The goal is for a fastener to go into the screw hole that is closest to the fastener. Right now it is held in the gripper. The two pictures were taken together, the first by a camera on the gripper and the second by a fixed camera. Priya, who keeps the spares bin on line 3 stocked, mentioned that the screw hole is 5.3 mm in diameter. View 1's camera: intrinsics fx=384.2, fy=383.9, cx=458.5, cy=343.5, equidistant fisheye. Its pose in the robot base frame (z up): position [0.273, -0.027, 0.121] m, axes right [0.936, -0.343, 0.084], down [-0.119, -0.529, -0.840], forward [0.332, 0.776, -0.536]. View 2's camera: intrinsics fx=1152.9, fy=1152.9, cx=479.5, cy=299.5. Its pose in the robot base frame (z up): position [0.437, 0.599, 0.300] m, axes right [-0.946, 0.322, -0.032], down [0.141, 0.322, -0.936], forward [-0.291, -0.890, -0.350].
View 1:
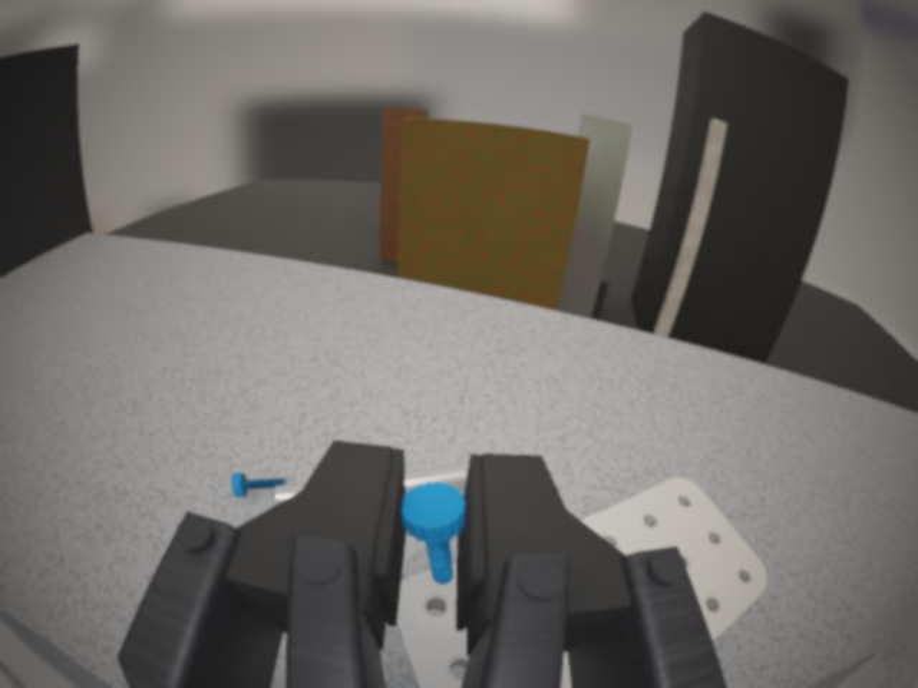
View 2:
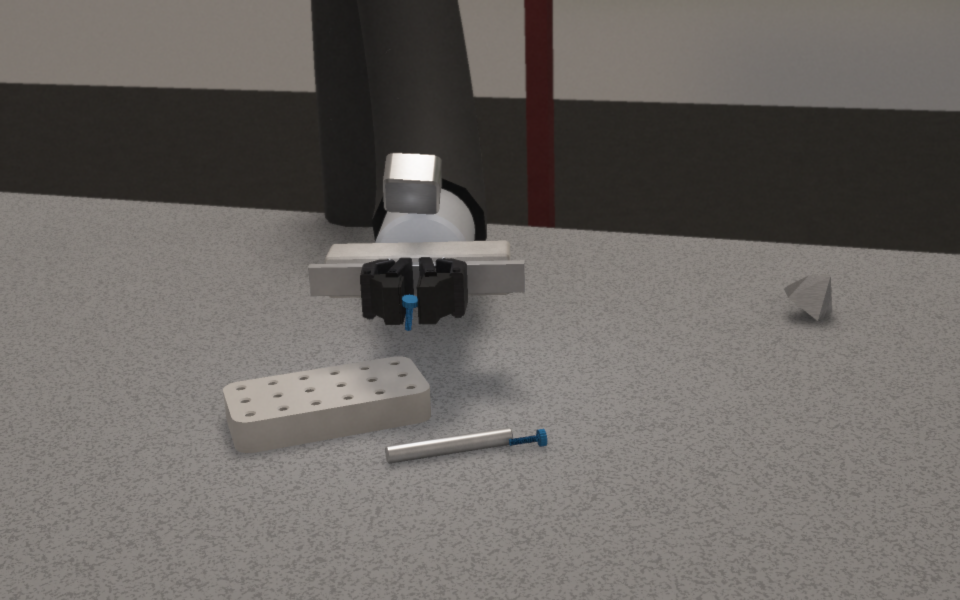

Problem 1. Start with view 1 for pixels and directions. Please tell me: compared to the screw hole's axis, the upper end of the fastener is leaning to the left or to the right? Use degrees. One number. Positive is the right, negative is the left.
-8.1
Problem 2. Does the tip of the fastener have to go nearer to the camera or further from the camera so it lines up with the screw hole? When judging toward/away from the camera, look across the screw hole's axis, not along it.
further
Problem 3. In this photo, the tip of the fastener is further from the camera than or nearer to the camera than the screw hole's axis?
nearer
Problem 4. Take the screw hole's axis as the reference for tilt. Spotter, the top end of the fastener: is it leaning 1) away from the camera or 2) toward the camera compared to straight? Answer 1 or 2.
1
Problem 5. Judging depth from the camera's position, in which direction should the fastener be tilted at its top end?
Toward the camera's position
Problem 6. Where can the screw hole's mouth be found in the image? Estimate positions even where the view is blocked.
(436, 605)
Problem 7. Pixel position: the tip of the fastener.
(442, 576)
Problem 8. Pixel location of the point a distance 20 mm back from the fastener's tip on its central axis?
(432, 504)
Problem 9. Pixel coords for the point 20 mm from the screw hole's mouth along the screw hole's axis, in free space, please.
(439, 578)
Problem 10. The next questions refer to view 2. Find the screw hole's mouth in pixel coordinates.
(410, 386)
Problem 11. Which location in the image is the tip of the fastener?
(408, 329)
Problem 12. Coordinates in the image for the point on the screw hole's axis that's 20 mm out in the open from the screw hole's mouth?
(408, 354)
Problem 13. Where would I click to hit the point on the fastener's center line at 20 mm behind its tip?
(410, 299)
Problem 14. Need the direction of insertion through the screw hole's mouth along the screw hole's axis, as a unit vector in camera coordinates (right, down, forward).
[0.03, 0.94, 0.35]
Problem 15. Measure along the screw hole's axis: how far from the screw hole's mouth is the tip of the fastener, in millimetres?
33.8 mm
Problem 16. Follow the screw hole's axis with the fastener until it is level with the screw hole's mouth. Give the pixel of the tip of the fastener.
(411, 382)
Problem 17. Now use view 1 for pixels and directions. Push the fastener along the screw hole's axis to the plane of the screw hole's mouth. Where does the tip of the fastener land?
(436, 623)
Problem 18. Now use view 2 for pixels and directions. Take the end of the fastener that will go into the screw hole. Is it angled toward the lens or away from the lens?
Away from the lens
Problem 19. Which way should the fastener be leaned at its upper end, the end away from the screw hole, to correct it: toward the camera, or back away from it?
Back away from it
